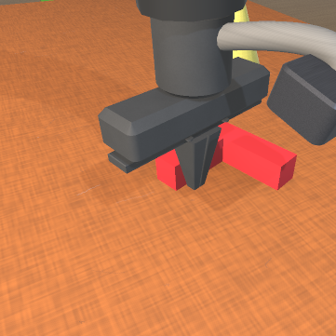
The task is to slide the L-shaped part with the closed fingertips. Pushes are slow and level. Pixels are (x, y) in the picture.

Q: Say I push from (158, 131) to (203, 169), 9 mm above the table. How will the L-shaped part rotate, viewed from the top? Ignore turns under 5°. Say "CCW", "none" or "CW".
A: CCW
